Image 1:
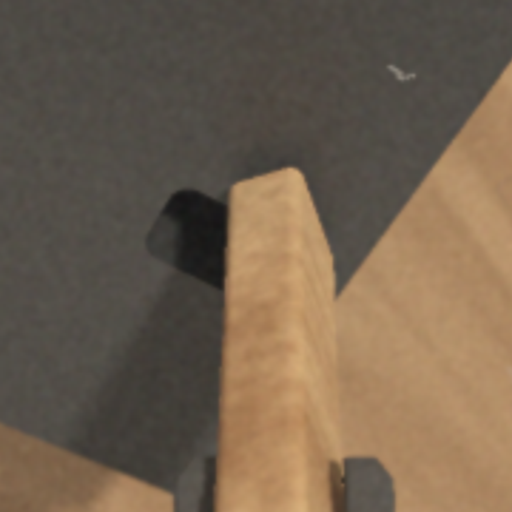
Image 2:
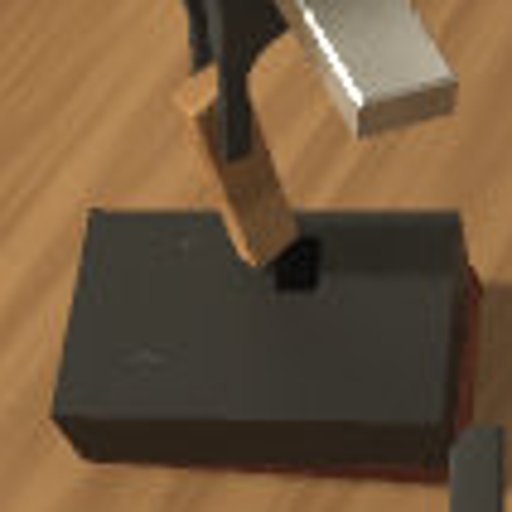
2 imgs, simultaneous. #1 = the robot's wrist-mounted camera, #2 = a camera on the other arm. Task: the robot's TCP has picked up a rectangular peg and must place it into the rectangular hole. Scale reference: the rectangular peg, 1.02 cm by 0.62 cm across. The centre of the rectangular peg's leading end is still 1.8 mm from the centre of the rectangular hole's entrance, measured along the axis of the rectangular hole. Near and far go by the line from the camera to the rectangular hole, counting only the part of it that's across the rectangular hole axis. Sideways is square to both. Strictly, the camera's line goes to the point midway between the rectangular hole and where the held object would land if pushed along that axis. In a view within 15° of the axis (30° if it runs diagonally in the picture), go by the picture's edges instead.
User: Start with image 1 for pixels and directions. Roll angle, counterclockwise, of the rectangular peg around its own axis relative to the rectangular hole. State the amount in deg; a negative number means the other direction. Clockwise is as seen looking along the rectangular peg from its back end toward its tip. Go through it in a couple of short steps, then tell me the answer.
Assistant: Across its tip, its midline runs from [246, 236] to [318, 215]
Matched to the rectangular hole, that would run from [263, 253] to [301, 197]
So it's rolled about 41° clockwise
Final answer: -41
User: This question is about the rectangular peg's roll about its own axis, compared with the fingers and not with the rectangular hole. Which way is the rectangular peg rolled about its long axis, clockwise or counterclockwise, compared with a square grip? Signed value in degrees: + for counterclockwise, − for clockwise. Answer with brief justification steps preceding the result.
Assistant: Across its tip, its midline runs from [246, 236] to [318, 215]
Square in the fingers, that would run from [244, 226] to [319, 226]
So it's rolled about 18° counterclockwise
Final answer: +18
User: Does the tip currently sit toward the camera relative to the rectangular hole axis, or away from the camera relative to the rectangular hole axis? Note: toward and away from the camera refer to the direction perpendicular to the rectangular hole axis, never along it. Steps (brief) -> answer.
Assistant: Image 1: tip at [282, 226], rectangular hole at [219, 246]
Image 2: tip at [268, 243], rectangular hole at [299, 264]
Let g be the gap along the axis, d the offset away from image 1's camera, and s the offset to the right in image 1
s ≈ 5.2 mm
In image 1 it looks -2.0 mm out along the axis: 0.55 g + 0.83 d - 0.03 s = -2.0
In image 2 it looks -3.8 mm across the axis (right is positive): 1.0 d - 0.08 s = -3.8
Solving: g = 1.8 mm, d = -3.4 mm
Final answer: toward
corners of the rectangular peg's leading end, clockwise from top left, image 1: [225, 184], [298, 162], [336, 266], [266, 285]
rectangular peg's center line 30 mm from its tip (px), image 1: [281, 471]
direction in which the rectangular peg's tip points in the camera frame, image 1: [0.00, -0.73, 0.68]
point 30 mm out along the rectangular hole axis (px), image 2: [260, 156]
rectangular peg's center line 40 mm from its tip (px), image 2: [209, 91]
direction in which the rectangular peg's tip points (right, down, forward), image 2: [0.08, 0.38, 0.92]
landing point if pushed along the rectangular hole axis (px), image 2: [270, 249]
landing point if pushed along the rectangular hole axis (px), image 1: [282, 213]
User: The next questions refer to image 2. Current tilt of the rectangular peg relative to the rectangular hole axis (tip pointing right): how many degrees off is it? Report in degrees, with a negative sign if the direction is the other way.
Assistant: 0
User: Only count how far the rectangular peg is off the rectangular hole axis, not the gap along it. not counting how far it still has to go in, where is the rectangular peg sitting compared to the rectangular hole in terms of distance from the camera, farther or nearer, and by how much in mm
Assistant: farther, 4.9 mm
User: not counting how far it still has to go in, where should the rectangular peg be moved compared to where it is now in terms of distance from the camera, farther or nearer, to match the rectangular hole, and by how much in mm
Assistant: nearer, 4.9 mm
